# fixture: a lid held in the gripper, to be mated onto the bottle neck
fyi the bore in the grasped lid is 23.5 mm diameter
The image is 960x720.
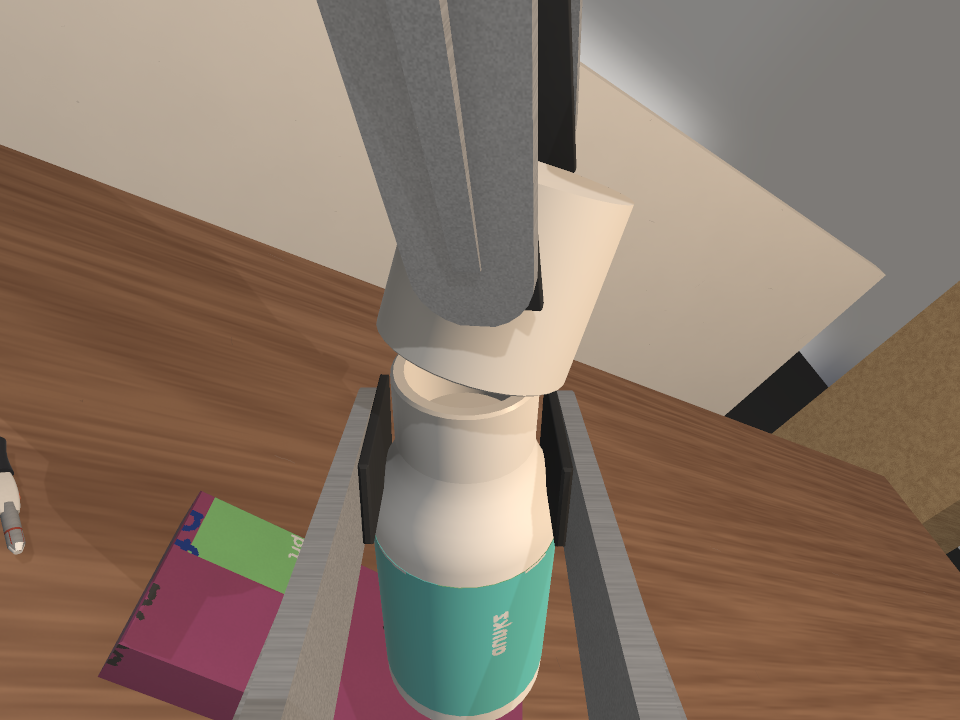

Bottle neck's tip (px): (465, 367)
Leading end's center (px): (471, 348)
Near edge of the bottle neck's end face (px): (465, 415)
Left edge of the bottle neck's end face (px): (393, 367)
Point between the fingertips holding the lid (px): (509, 231)
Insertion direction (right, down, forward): [-0.01, 0.80, 0.60]
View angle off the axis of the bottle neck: 53°
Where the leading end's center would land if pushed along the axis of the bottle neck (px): (471, 376)

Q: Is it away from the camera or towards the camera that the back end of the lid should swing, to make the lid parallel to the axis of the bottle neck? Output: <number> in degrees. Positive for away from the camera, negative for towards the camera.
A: -14

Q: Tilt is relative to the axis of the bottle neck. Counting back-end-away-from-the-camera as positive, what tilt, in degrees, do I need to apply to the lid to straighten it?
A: -14 degrees

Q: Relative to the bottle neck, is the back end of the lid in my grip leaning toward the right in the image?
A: Yes

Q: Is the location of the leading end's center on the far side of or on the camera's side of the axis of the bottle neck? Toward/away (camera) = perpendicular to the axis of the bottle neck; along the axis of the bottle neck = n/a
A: Camera's side

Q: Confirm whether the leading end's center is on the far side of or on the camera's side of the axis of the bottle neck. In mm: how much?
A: Camera's side, 2.1 mm
